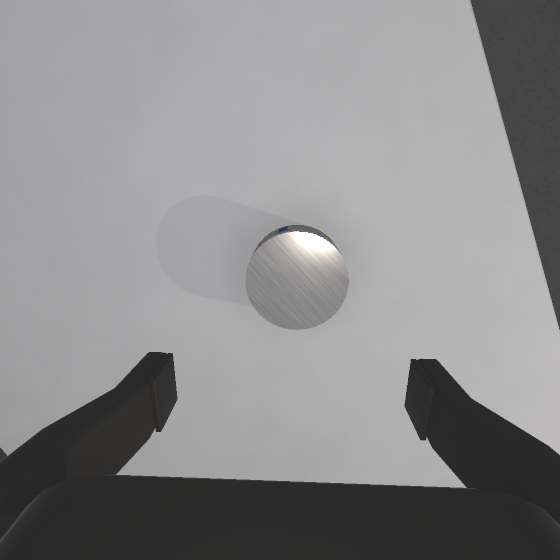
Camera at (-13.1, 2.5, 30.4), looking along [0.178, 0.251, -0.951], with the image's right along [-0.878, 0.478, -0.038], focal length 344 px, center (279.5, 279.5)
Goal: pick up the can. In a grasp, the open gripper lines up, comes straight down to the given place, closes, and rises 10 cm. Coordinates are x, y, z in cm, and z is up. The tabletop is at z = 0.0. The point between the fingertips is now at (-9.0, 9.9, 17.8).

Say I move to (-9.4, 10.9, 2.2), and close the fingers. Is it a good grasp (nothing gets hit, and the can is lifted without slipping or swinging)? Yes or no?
Yes

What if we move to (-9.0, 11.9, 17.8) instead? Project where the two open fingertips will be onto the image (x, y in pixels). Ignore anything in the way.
(200, 411) and (425, 418)

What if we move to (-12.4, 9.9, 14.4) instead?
(252, 310) and (449, 314)

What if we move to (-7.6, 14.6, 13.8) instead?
(223, 409) and (394, 414)

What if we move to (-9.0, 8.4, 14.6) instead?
(179, 316) and (374, 320)
